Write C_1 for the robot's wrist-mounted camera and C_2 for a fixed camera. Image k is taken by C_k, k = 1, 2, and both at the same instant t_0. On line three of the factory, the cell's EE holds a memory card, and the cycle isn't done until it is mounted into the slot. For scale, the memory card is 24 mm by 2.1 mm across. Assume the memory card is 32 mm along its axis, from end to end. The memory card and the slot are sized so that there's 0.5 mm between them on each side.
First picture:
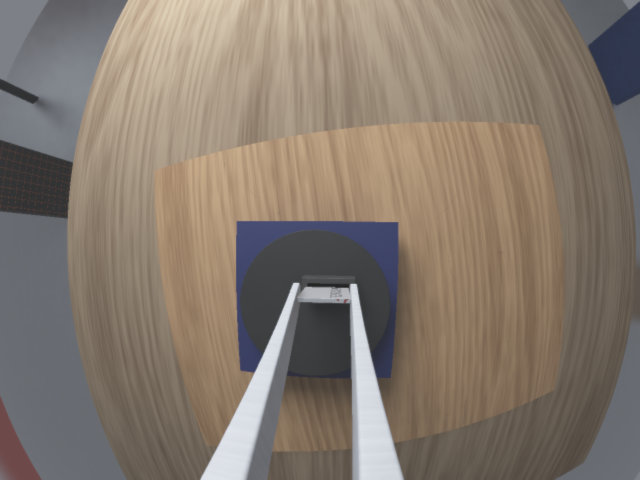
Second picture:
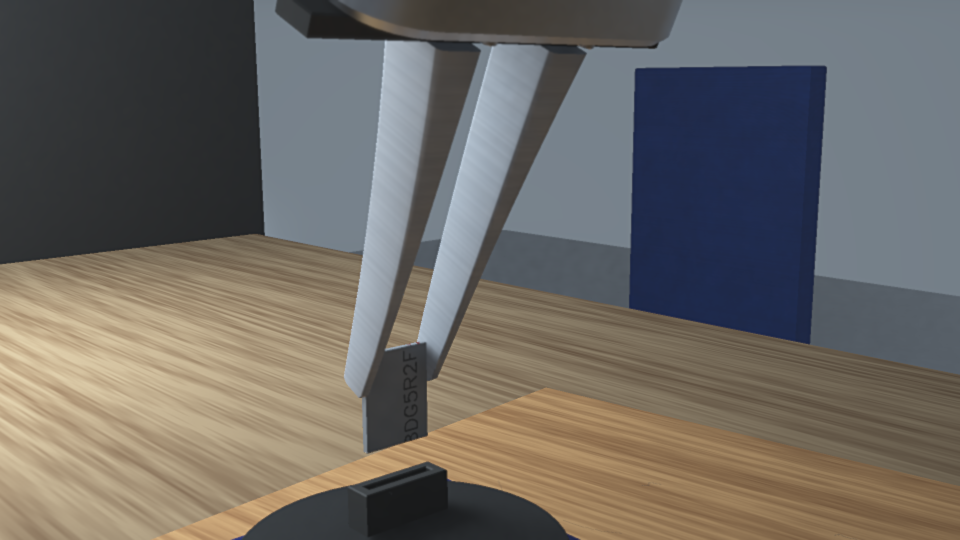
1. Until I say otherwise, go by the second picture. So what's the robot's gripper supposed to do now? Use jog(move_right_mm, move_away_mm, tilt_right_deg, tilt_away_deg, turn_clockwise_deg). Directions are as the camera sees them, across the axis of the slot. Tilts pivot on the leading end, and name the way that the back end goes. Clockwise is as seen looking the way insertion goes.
jog(0.5, 0.1, 0, 0, 0)
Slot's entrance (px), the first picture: (328, 286)
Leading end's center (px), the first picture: (326, 289)
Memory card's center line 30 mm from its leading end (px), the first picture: (324, 299)
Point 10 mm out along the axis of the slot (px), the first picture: (327, 289)
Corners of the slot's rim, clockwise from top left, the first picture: (307, 283), (349, 284), (349, 289), (307, 288)
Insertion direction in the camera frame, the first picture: [0.06, 0.01, 1.00]
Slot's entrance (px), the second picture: (398, 477)
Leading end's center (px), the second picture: (396, 444)
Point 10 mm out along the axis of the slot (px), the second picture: (397, 448)
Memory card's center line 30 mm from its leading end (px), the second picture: (394, 353)
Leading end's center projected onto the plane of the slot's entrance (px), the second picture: (397, 477)
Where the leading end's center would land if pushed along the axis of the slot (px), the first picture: (327, 286)
